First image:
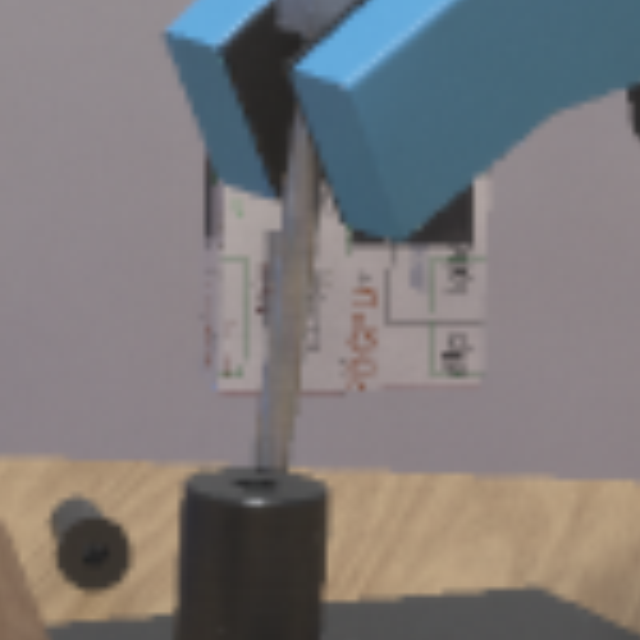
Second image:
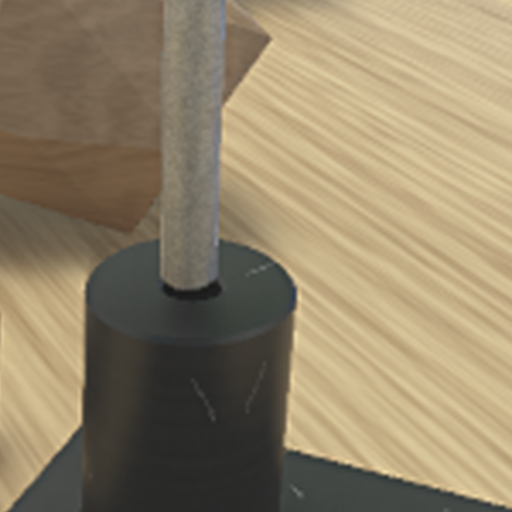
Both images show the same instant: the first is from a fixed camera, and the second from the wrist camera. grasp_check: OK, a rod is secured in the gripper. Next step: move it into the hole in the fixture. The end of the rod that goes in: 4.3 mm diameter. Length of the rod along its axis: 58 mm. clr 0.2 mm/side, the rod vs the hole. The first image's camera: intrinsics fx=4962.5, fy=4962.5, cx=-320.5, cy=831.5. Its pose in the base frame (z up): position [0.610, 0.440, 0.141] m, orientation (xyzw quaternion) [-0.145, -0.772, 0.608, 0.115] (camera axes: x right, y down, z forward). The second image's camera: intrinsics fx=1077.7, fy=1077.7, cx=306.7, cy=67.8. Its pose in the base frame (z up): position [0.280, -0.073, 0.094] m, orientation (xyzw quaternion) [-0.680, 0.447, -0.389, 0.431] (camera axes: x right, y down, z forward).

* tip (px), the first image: (269, 471)
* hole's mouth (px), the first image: (256, 484)
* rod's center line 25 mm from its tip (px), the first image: (296, 250)
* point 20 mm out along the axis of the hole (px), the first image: (267, 307)
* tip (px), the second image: (188, 279)
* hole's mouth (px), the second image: (192, 283)
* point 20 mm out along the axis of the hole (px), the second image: (204, 39)
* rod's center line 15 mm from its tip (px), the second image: (192, 100)
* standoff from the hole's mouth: 1 mm
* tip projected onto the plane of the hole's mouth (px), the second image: (187, 294)
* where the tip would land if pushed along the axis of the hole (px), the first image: (268, 482)
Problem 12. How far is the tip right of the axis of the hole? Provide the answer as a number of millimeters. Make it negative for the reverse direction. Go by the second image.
0
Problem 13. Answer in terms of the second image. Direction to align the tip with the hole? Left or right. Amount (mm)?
0 mm
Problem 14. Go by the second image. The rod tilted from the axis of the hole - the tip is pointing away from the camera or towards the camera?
away
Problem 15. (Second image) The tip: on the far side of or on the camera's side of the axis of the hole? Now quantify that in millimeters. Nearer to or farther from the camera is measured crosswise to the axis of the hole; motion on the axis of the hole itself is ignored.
2 mm to the camera's side
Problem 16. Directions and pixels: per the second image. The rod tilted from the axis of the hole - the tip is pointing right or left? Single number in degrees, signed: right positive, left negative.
1
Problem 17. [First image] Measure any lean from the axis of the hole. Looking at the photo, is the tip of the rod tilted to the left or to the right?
To the left.
